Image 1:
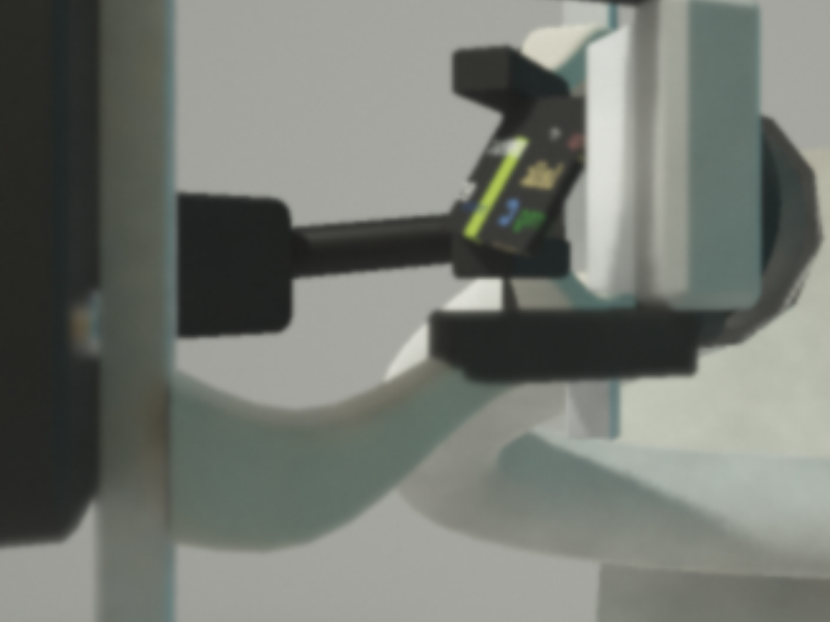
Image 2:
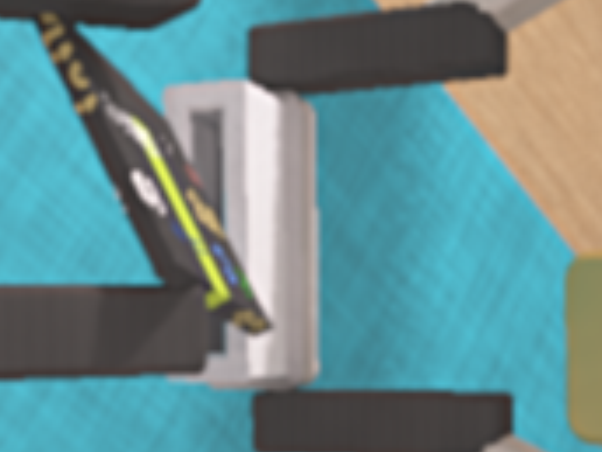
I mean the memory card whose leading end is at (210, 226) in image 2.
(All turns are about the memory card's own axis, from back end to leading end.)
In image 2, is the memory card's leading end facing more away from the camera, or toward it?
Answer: away

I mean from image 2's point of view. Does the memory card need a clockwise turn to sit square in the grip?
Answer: yes
